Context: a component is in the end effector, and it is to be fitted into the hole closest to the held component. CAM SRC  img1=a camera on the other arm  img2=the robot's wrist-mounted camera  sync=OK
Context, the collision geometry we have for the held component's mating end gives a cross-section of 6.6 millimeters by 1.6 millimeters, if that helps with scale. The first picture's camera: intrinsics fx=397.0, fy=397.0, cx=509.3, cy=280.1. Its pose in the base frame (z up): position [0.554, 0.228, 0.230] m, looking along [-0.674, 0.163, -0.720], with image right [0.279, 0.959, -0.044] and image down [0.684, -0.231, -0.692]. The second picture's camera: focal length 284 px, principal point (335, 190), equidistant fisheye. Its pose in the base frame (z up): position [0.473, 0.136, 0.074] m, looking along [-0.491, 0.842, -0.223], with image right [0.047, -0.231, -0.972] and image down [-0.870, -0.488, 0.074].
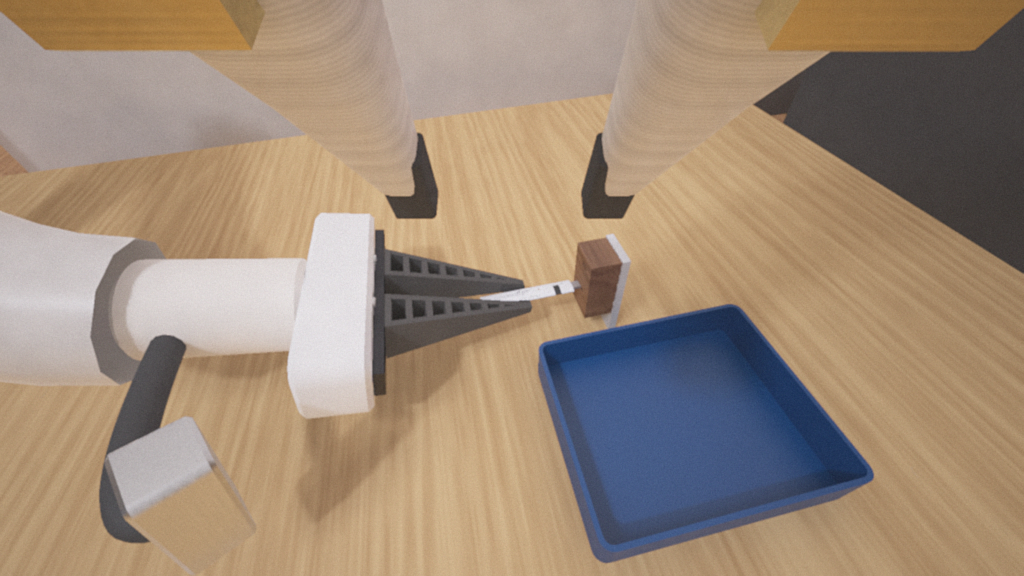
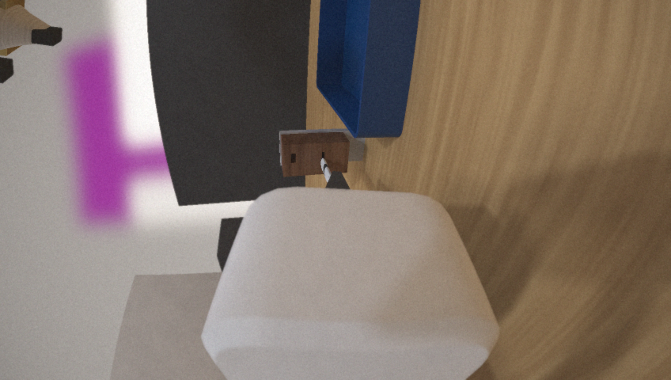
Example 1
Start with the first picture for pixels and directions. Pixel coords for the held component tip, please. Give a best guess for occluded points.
(579, 284)

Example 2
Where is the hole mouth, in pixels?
(581, 288)

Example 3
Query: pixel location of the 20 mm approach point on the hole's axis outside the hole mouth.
(552, 294)

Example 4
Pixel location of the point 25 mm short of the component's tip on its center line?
(542, 291)

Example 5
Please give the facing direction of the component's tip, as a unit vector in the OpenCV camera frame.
[0.97, -0.19, 0.12]

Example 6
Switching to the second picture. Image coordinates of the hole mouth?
(323, 156)

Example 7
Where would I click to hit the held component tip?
(322, 161)

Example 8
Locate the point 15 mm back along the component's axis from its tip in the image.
(326, 172)

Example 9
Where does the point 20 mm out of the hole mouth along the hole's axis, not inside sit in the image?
(329, 170)

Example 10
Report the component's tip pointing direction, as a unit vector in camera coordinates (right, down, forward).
[-0.23, -0.54, 0.81]

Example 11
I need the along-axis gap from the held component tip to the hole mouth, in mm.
0.2

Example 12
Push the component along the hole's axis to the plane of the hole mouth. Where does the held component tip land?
(322, 161)

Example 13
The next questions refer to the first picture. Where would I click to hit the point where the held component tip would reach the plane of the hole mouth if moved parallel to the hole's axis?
(579, 284)

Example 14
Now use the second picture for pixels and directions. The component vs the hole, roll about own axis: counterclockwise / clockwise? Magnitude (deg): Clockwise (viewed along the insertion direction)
Unclear from this view: somewhere between 5 degrees clockwise and 24 degrees counterclockwise. A closer look or another angle would help.

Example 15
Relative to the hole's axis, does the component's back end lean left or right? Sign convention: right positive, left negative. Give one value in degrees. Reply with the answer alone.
0

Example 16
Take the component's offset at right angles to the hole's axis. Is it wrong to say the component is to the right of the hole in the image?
Yes

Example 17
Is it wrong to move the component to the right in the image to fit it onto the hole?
No

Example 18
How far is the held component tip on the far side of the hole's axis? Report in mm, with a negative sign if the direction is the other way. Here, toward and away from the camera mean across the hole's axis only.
+3.5

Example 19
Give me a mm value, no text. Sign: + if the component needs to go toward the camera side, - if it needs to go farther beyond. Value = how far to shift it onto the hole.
3.5

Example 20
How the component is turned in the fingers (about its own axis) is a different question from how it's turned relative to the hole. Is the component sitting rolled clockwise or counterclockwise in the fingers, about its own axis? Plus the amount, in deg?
Can't tell exactly from this view: probably between 5 degrees clockwise and 24 degrees counterclockwise. I'd look again from closer, or from another side.

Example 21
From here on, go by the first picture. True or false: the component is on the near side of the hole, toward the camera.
False

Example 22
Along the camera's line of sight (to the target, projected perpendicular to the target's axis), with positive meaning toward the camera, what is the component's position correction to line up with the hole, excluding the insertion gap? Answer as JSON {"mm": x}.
{"mm": 2.2}
